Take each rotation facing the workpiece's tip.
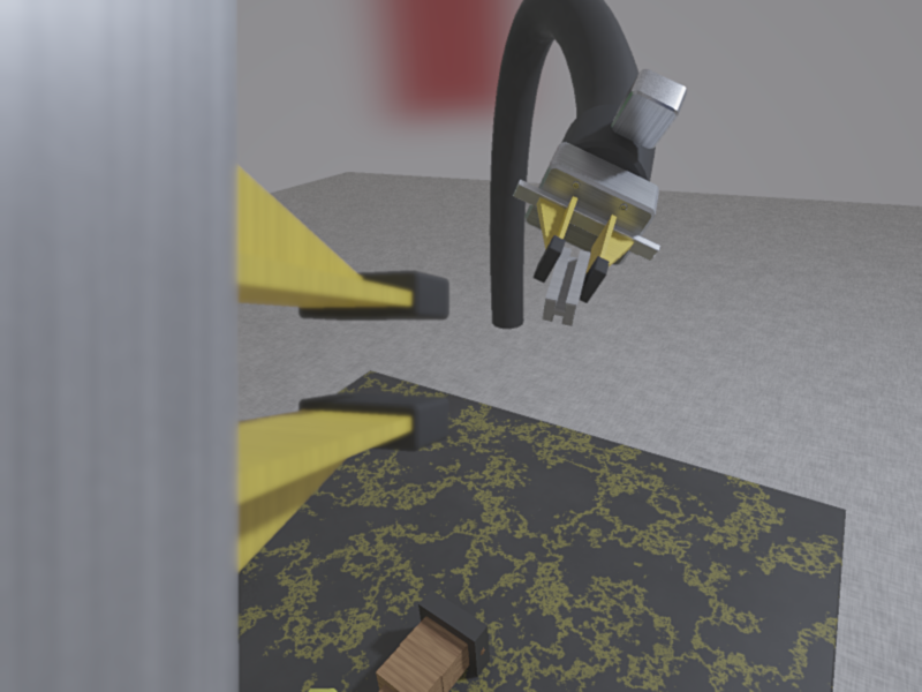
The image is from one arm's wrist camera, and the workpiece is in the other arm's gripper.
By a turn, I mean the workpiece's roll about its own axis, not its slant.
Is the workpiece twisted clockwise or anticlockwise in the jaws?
anticlockwise
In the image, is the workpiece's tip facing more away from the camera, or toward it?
toward
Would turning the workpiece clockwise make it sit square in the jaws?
yes
